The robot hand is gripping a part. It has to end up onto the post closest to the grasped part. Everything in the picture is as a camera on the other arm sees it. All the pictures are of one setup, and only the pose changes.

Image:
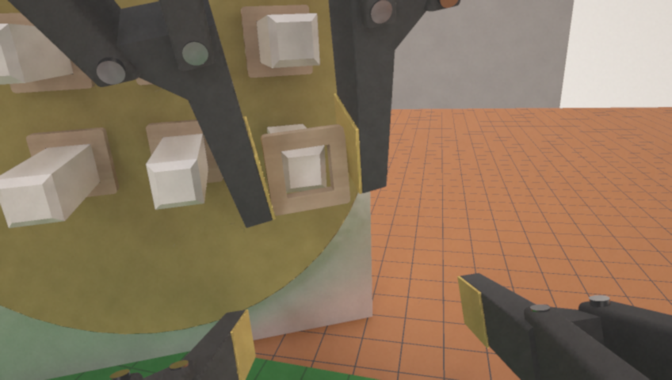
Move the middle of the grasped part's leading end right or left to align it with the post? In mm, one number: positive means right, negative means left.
0.1
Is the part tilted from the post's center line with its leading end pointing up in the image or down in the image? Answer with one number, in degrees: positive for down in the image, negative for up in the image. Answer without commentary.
0.6
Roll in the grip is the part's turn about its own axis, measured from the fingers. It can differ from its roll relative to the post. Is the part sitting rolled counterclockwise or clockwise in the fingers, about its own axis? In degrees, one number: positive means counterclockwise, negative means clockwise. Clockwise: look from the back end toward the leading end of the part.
-7.0
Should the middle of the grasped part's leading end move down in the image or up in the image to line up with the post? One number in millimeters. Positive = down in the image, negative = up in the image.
1.6
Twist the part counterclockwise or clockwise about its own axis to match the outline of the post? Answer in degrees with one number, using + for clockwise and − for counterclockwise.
2.5
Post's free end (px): (305, 171)

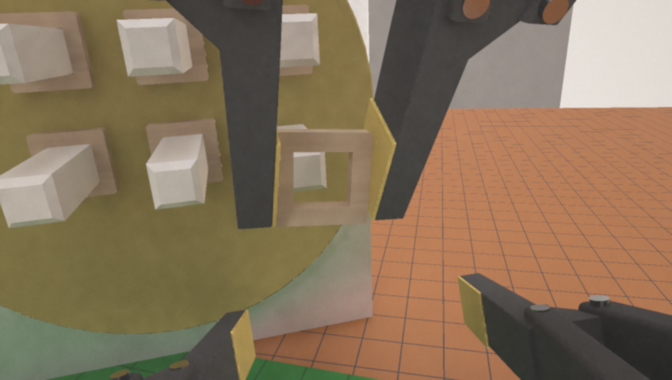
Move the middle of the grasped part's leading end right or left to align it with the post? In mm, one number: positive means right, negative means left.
0.1
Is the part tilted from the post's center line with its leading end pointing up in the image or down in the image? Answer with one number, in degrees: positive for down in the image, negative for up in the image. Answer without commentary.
-0.4
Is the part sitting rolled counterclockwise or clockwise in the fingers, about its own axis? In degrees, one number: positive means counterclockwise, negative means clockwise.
0.0
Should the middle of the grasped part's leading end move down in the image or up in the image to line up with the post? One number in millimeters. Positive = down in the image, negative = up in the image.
5.3
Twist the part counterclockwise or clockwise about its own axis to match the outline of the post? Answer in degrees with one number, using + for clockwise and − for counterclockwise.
-4.8
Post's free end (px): (305, 171)

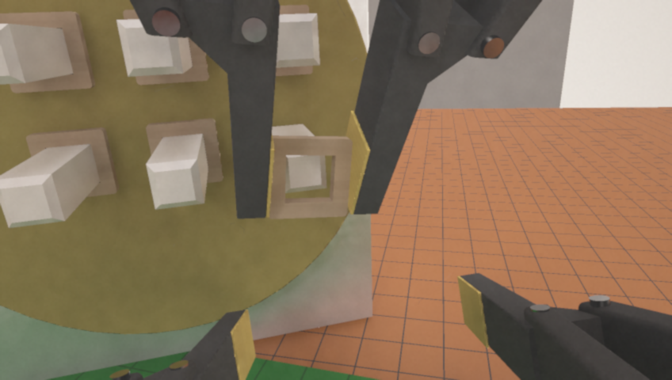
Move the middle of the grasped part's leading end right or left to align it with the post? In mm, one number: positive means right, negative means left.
0.0
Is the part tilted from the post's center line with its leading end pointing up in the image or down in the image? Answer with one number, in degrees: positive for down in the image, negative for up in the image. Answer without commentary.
0.0
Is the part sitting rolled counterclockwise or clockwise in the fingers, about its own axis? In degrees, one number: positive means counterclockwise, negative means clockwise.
0.0
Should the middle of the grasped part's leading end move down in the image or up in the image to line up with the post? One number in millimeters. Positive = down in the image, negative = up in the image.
0.0
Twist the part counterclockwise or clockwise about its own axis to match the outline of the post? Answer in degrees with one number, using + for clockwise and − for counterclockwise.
-6.3
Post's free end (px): (305, 171)

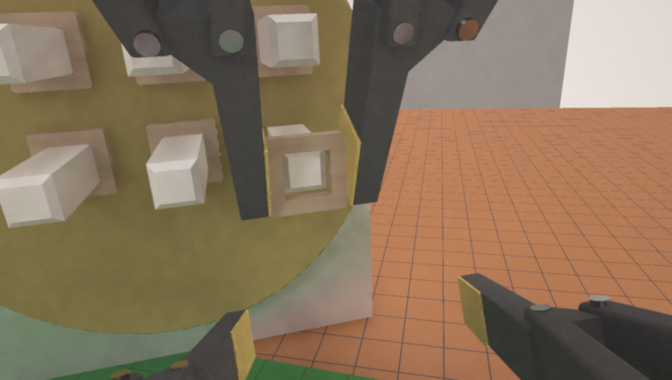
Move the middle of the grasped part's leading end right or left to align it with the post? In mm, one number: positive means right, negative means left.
0.0
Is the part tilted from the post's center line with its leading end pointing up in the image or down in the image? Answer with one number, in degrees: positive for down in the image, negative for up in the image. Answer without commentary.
0.0
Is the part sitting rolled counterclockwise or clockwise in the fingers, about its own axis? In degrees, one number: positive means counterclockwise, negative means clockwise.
0.0
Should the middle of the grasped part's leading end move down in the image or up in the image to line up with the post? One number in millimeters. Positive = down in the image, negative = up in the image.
0.0
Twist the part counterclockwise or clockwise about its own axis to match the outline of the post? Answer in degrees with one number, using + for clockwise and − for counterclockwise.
0.0
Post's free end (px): (305, 171)

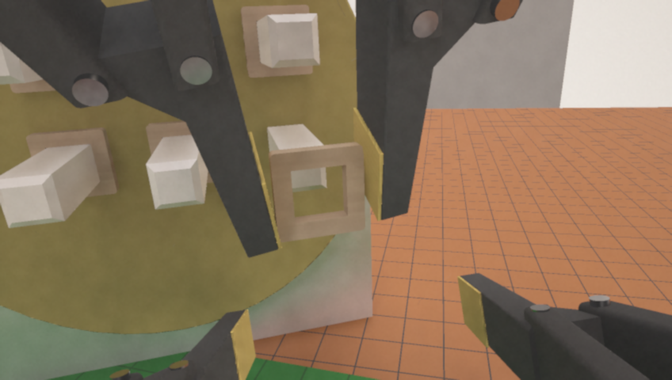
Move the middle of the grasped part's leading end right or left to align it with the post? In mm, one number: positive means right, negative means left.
0.0
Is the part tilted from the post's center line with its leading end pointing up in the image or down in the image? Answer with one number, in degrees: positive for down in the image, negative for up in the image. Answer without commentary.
0.0
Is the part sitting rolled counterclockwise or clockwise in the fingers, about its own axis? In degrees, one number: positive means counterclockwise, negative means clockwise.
-8.0
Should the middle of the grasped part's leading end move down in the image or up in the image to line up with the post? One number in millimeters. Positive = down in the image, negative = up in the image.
0.2
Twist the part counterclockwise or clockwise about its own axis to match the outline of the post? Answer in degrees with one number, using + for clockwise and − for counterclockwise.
0.0
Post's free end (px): (305, 171)
